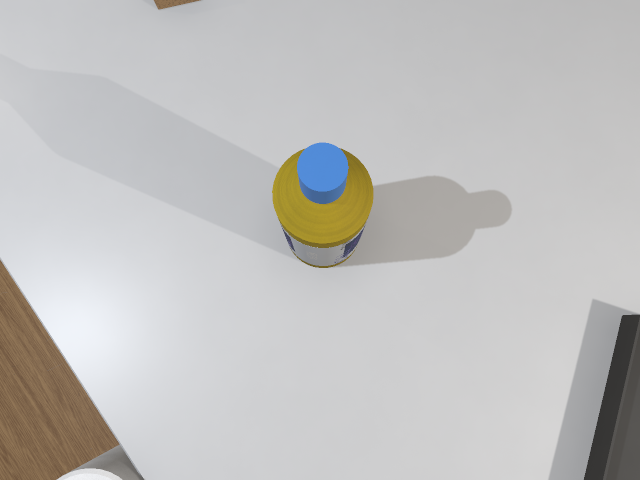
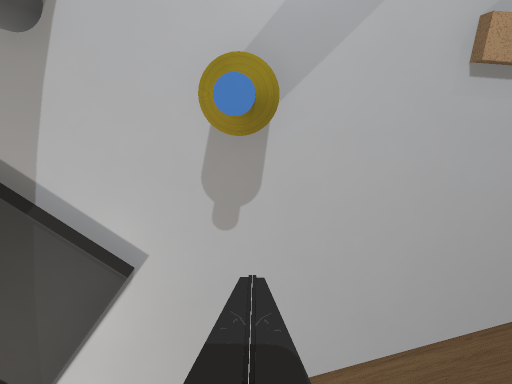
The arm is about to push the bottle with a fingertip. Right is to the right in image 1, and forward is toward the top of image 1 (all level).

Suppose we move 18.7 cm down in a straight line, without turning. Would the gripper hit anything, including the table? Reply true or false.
false
